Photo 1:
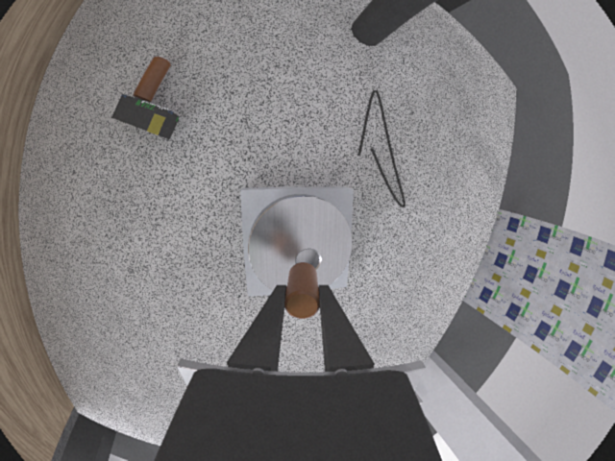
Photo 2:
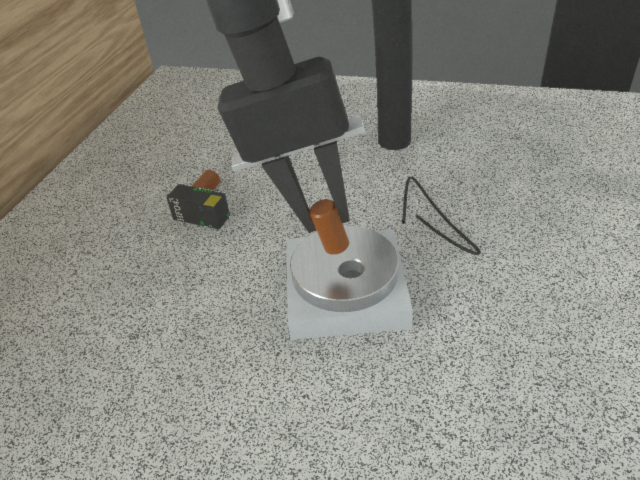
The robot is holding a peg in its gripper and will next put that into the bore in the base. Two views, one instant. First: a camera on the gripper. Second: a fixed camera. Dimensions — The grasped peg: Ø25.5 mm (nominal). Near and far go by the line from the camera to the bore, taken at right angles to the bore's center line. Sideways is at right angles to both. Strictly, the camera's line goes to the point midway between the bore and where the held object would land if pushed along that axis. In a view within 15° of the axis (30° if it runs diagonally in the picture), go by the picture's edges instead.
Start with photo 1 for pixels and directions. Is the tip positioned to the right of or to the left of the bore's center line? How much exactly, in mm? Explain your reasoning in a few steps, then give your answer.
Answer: Tip at [302, 274], bore at [308, 261]
Gap along the axis ≈ 30.5 mm
Pushed straight in, it lands at [296, 261]
Its miss has a component of 10.2 px left
Scale that way ≈ 0.96 px/mm
Offset = 10.2 / 0.96 = 10.6 mm
Final answer: 10.6 mm left
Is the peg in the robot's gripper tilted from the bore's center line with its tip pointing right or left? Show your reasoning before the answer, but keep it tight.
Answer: Tip at [302, 274]
50 mm back along its center line: [302, 304]
If it were straight, that would be at [317, 303]
The difference has a component of 14.0 px left
At about 1.39 px/mm, that's 14.0 / 1.39 = 10.1 mm
Its tail end leans asin(10.1 / 50) = 12° that way, so its tip points right
Final answer: right
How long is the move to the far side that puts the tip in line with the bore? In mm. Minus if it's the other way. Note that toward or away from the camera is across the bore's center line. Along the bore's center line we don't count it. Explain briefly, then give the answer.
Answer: Photo 1: tip at [302, 274], bore at [308, 261]
Photo 2: tip at [337, 246], bore at [351, 268]
Let g be the gap along the axis, d the offset away from photo 1's camera, and s the offset to the right in photo 1
s ≈ -10.7 mm
In photo 1 it looks 7.6 mm out along the axis: 0.45 g + 0.89 d + 0.04 s = 7.6
In photo 2 it looks 21.8 mm out along the axis: 0.71 g - 0.61 d + 0.35 s = 21.8
Solving: g = 30.5 mm, d = -6.4 mm
Final answer: 6.4
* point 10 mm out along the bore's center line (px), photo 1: [310, 264]
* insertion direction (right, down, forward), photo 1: [-0.22, -0.24, 0.95]
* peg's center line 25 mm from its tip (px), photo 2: [330, 228]
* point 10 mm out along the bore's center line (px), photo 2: [350, 261]
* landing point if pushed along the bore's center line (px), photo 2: [338, 268]
